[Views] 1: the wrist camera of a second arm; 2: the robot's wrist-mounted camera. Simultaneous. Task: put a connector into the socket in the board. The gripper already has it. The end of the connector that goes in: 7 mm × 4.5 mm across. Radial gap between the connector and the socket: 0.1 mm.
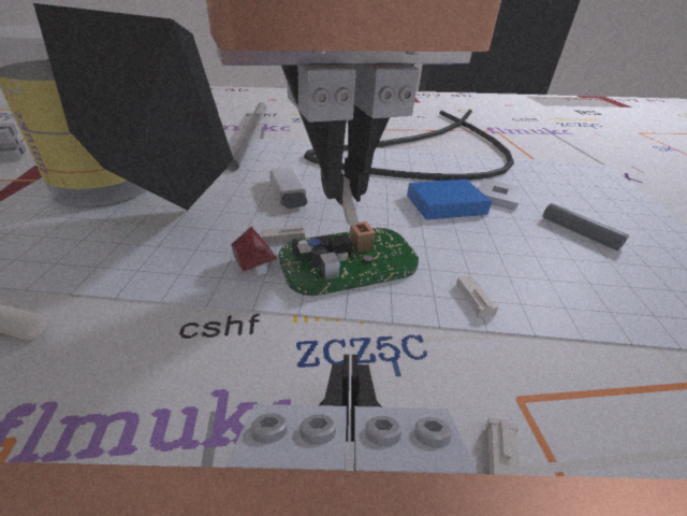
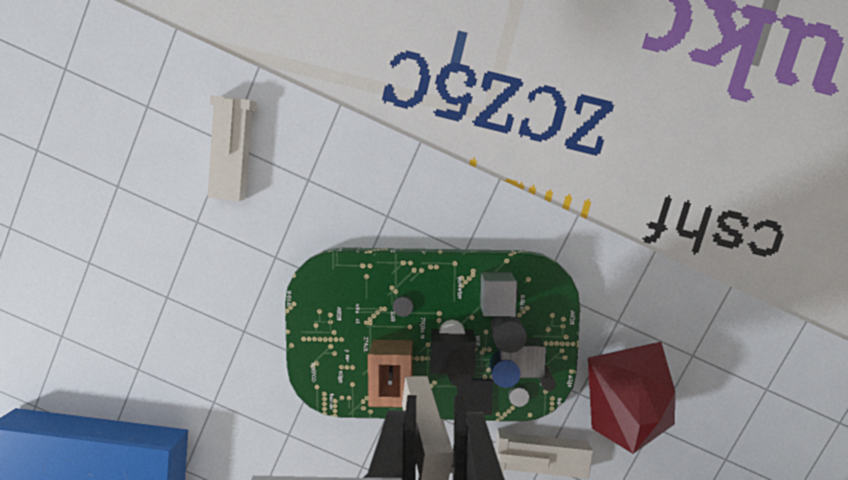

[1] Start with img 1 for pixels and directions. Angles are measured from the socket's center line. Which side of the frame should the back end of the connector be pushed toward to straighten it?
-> Right

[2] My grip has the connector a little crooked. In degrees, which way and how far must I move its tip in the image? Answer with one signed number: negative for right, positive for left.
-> 18°

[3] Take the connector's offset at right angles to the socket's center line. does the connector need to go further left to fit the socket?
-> no

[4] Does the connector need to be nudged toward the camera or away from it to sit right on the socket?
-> Away from it

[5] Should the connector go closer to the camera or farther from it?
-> Farther

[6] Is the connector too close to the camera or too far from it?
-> Too close

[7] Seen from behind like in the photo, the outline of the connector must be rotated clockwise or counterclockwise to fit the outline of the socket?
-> counterclockwise

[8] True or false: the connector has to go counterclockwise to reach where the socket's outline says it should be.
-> True.

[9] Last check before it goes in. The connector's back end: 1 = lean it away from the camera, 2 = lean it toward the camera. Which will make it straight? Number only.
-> 2

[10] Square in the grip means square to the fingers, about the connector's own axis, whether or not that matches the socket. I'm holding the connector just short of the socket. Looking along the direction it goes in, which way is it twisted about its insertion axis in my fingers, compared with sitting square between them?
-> Clockwise
